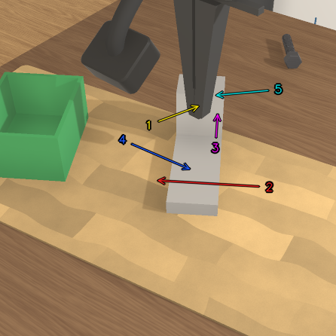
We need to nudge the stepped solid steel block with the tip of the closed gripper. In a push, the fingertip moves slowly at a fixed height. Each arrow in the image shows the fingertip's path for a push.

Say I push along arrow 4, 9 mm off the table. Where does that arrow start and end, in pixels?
From (131, 144) to (189, 168)

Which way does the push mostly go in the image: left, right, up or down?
right

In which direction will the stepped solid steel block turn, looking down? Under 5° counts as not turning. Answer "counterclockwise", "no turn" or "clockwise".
counterclockwise
